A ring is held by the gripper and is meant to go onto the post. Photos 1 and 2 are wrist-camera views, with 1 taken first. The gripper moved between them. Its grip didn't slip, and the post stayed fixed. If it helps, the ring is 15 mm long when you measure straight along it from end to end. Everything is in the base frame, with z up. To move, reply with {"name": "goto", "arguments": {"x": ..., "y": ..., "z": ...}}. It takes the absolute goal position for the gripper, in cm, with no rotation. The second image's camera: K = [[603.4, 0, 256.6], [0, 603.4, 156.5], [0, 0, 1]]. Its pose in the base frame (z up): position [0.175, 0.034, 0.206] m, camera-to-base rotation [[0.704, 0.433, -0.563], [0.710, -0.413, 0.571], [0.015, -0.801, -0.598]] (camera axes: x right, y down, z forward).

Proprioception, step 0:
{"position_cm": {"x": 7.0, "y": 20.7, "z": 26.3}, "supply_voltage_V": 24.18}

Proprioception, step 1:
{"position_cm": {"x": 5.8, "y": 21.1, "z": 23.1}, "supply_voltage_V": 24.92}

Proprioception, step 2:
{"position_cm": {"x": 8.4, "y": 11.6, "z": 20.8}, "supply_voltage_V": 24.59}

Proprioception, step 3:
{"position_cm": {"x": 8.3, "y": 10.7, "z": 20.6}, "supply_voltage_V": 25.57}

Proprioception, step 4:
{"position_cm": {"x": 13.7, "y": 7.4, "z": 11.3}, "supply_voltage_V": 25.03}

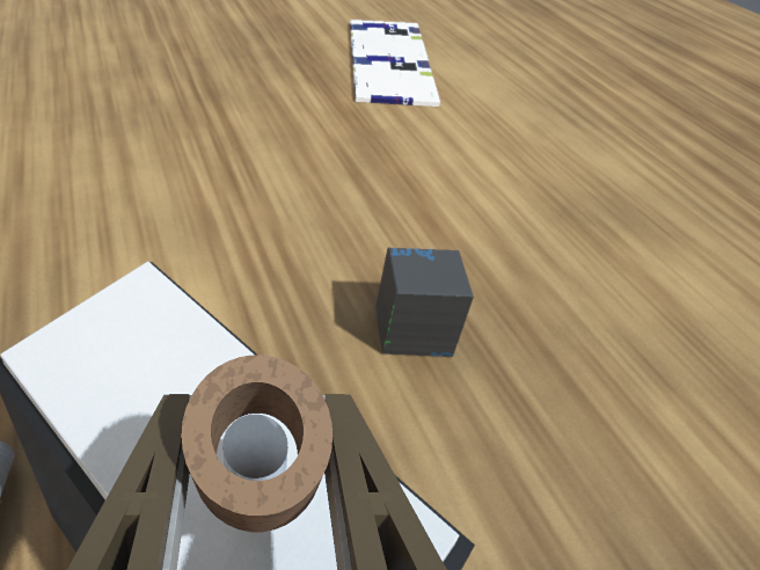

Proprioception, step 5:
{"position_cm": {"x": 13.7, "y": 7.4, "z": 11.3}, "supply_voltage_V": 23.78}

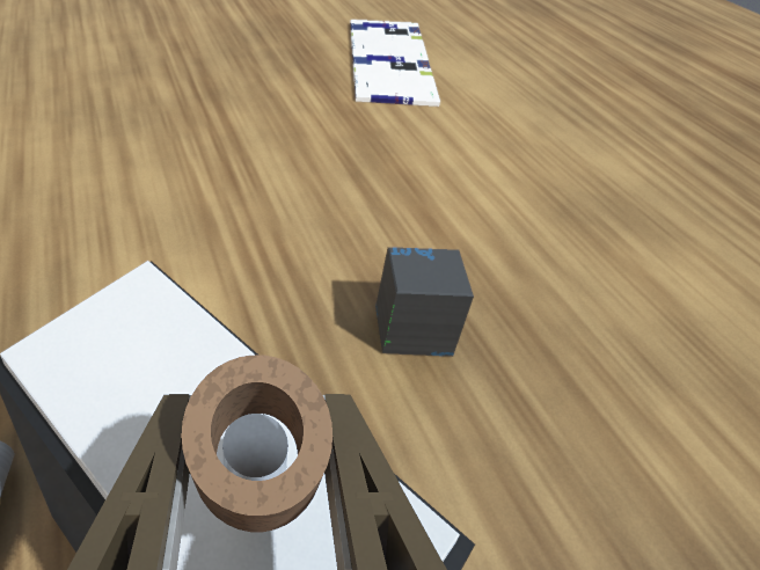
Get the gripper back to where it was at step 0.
{"name": "goto", "arguments": {"x": 7.0, "y": 20.7, "z": 26.3}}

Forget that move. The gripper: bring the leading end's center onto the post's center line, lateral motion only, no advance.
{"name": "goto", "arguments": {"x": 13.3, "y": 7.8, "z": 11.3}}
